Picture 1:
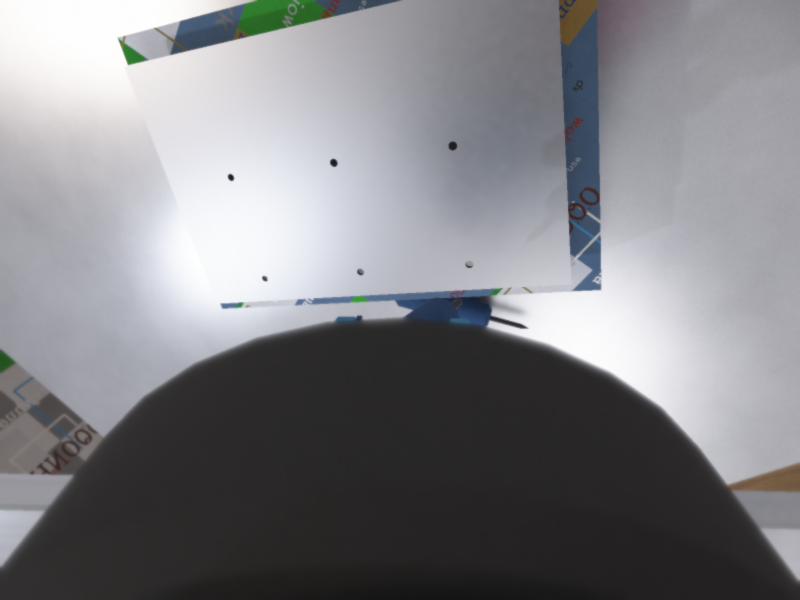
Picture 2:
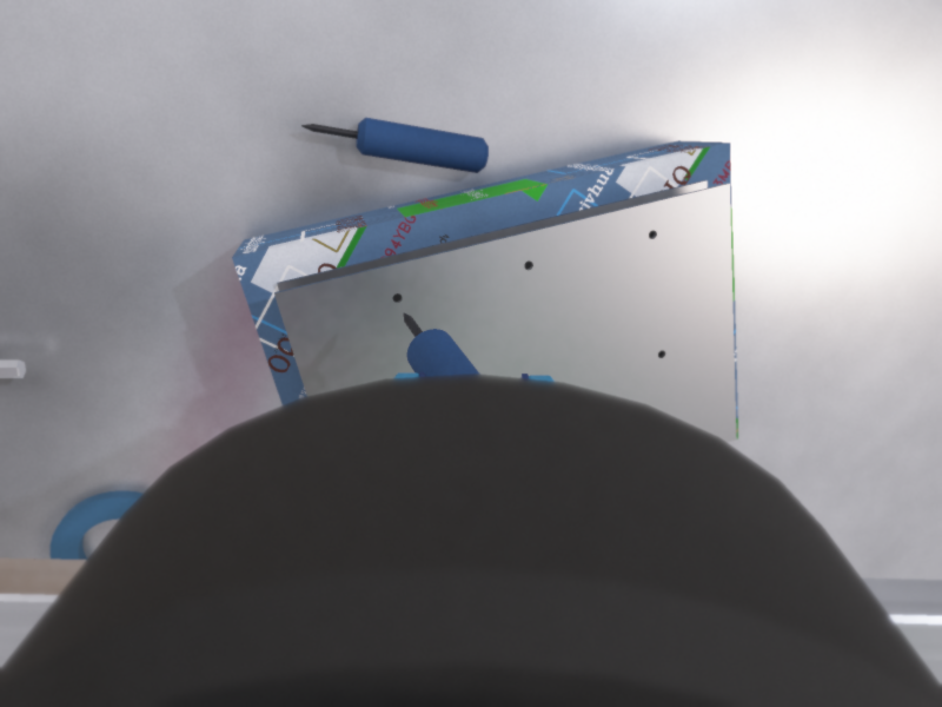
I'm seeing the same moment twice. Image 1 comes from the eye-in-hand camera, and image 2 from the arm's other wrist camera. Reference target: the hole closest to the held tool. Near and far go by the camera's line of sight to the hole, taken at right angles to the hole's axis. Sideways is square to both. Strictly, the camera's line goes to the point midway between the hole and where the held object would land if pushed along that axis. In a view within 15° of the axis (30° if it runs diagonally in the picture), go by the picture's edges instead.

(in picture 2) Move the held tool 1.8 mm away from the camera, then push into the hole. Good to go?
Not yet. Tilt the held tool's back end 6 degrees left and 15 degrees towards the camera, pivoting on its tip. Then make that move, and guide it straight in.
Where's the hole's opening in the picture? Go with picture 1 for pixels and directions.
(469, 264)
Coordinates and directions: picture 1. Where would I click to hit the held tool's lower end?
(461, 299)
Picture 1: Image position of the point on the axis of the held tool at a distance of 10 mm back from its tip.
(450, 308)
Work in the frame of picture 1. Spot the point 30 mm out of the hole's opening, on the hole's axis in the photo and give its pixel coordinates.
(454, 308)
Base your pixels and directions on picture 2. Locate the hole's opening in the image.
(397, 298)
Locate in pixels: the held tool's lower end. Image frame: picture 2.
(403, 313)
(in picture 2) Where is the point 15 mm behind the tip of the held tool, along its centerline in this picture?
(424, 342)
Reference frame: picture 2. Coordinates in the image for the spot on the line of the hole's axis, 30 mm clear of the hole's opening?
(412, 329)
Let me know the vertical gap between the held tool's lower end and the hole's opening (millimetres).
21.5 mm
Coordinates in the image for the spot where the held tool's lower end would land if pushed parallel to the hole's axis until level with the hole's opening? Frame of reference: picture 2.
(394, 292)
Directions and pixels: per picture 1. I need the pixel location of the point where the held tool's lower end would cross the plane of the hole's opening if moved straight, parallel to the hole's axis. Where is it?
(471, 269)
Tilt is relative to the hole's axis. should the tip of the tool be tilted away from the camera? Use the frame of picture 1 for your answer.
no
